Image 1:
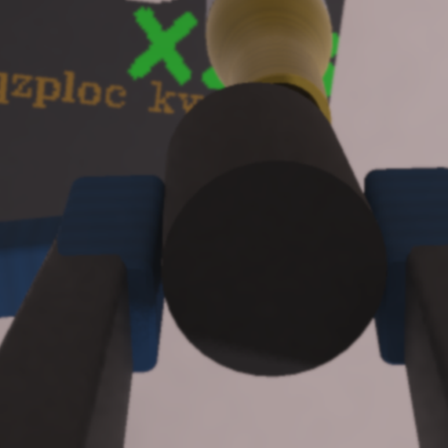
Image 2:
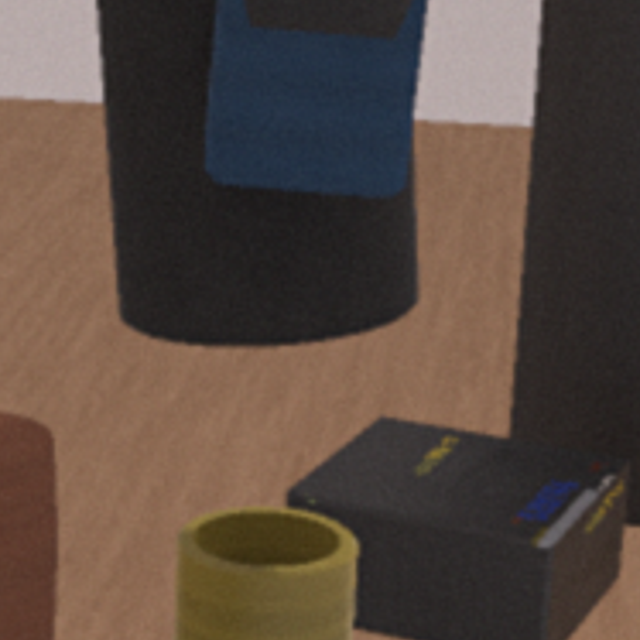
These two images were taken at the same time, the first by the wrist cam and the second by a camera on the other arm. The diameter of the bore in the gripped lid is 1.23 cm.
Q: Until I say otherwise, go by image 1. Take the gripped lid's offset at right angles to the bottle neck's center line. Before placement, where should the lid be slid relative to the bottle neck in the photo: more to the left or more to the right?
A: It should be slid more to the right.

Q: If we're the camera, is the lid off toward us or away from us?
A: toward us

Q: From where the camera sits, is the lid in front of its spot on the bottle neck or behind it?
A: in front

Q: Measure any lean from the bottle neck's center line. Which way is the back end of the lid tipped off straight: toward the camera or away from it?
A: The back end is tipped toward the camera.

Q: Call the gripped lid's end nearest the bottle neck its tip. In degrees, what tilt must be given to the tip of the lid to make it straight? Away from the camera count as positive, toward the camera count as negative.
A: -5°

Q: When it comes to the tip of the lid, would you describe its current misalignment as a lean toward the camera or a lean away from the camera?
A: Away

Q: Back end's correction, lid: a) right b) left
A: b
